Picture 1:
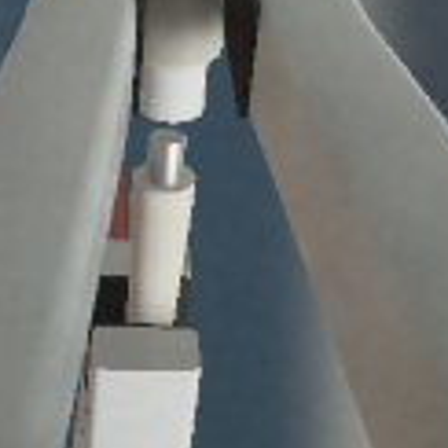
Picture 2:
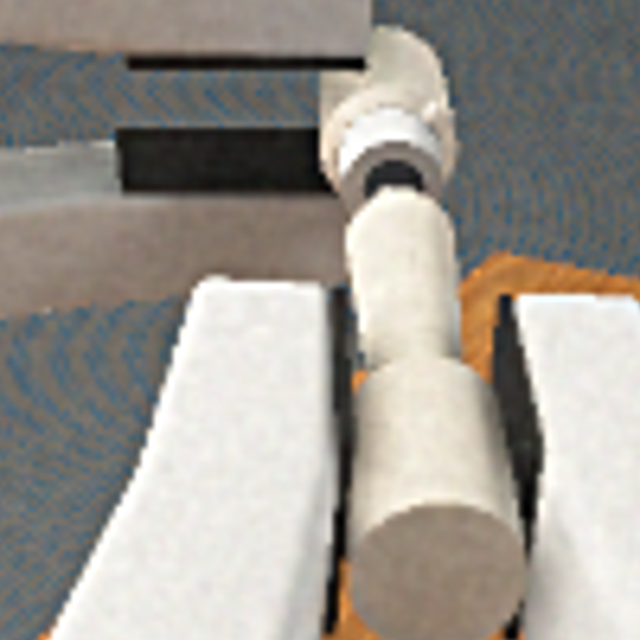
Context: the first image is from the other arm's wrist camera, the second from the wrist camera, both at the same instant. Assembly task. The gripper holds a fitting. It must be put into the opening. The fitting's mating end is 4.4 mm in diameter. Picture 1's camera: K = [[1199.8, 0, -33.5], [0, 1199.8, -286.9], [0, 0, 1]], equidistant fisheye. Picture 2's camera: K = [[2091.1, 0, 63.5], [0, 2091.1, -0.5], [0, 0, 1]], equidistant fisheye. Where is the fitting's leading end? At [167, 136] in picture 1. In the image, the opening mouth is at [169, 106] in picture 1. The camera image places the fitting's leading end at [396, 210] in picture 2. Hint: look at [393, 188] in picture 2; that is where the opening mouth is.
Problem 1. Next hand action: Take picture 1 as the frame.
It's lined up and straight, so guide it straight in.
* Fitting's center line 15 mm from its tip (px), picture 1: [158, 238]
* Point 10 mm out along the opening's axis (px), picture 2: [400, 242]
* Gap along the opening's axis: 4.1 mm
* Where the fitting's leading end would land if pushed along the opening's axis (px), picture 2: [393, 188]
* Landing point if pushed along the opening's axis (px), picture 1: [169, 106]
